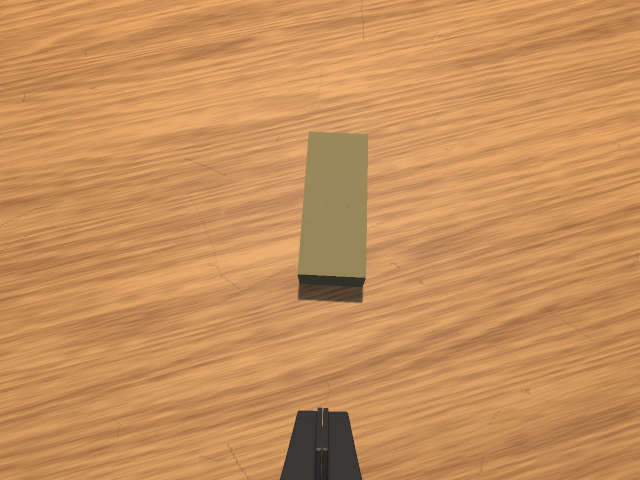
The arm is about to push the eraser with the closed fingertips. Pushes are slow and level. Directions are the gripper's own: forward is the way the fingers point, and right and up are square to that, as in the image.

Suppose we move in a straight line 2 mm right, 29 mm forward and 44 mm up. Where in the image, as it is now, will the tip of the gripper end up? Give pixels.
(332, 244)

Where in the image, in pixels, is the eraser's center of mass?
(334, 206)

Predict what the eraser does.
It slides along with almost no turn.

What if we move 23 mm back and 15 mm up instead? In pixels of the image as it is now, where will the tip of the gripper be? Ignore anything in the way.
(322, 437)
